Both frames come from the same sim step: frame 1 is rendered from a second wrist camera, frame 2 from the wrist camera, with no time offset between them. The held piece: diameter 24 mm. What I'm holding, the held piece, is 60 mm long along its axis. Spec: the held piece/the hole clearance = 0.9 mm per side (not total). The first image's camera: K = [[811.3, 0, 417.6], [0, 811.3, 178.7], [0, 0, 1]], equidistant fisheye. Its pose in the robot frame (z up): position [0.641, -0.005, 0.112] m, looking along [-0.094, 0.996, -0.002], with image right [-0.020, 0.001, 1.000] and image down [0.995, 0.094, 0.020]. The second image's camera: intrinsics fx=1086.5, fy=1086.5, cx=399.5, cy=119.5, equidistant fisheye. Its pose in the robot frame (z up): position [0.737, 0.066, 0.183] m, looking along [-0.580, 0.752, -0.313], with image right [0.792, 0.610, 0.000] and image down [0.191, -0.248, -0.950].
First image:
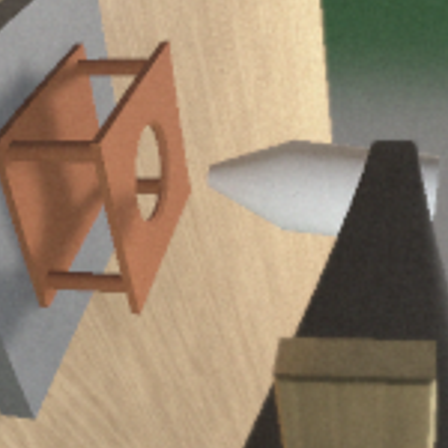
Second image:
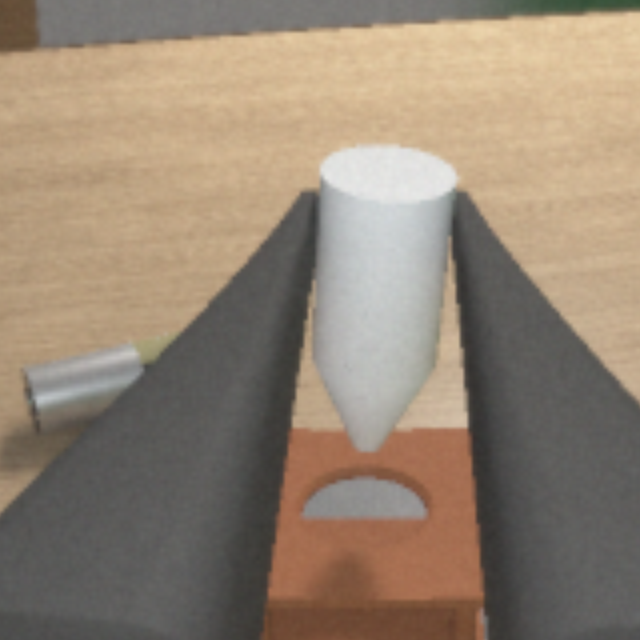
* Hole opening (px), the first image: x=153, y=172
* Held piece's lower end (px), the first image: x=210, y=175
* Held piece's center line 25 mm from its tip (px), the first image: x=302, y=186
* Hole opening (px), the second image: x=364, y=505
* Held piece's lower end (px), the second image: x=367, y=443
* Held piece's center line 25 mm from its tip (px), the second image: x=375, y=339
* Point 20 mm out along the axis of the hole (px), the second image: x=362, y=427
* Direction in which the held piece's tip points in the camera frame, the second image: [-0.08, 0.93, 0.36]
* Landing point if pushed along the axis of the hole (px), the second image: x=368, y=504
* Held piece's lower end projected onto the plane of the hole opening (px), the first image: x=154, y=174
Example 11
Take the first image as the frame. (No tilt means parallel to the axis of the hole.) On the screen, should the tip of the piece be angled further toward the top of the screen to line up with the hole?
No
